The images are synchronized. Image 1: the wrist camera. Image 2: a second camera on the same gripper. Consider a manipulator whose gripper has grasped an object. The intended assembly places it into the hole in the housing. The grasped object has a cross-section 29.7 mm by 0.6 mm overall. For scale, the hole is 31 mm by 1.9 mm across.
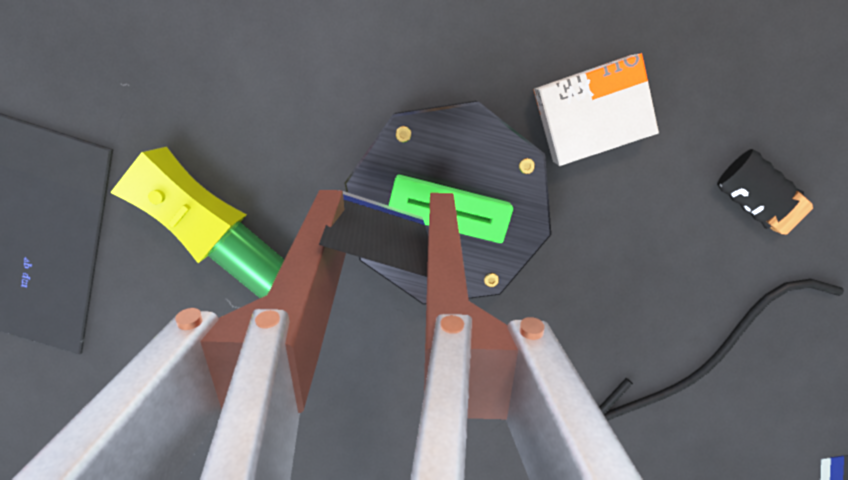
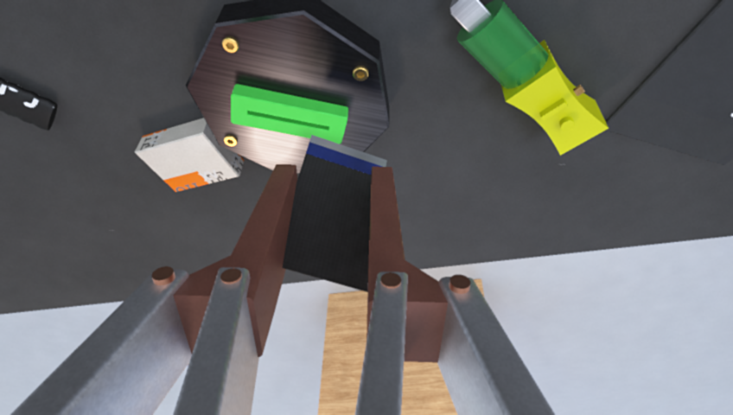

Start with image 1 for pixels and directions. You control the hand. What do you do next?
Swing the object's rear end 6 degrees to the left, pivoting on its leading end. Turn it 5 degrees anticlockwise, as seen from its rear end. Shift the object 23.6 mm to the right and 4.6 mm toward the bottom of the picture. Then slide it straight in.

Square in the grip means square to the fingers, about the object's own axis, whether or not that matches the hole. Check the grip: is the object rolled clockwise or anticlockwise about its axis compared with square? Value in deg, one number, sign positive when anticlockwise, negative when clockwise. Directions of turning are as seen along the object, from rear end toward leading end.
-18
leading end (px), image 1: (381, 204)
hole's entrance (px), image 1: (450, 211)
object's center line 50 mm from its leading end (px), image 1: (381, 253)
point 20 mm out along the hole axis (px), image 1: (451, 225)
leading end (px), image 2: (349, 148)
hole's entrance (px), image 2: (288, 121)
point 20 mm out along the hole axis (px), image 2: (280, 157)
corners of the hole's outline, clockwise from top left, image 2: (247, 110), (329, 127), (328, 130), (247, 114)
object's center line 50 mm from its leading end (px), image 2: (324, 259)
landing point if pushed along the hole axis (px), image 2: (350, 130)
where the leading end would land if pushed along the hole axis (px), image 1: (383, 198)

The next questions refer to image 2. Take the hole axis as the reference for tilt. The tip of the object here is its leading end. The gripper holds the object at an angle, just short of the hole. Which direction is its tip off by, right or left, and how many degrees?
Right, 6 degrees

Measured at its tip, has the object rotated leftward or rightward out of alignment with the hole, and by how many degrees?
Rightward, 6°
